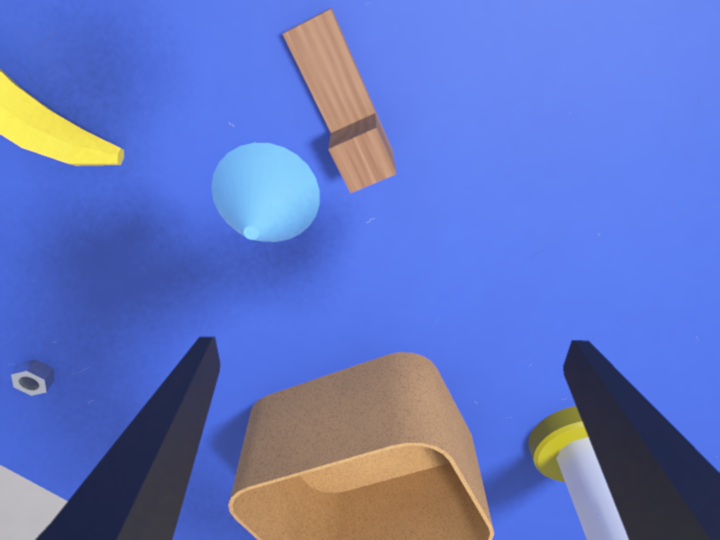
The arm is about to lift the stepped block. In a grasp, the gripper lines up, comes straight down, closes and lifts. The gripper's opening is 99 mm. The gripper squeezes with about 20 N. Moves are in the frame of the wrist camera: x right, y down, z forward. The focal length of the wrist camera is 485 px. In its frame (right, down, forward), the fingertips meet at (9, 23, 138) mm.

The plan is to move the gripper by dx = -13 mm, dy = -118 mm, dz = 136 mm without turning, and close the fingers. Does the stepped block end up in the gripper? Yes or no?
No

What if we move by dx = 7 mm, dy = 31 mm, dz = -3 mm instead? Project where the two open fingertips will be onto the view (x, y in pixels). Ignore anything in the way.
(239, 462) and (596, 465)

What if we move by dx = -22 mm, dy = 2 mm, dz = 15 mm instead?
(161, 350) and (477, 353)
